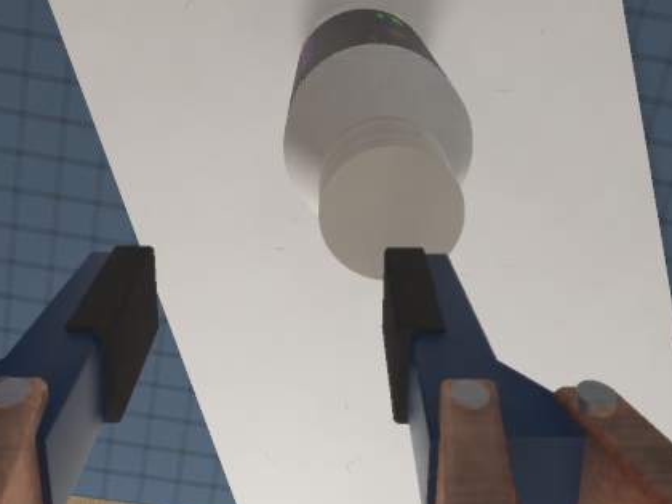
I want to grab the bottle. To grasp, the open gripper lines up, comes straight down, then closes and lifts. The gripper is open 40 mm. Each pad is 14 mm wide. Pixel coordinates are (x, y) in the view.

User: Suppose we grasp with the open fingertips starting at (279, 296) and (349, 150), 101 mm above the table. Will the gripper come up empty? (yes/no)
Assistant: yes
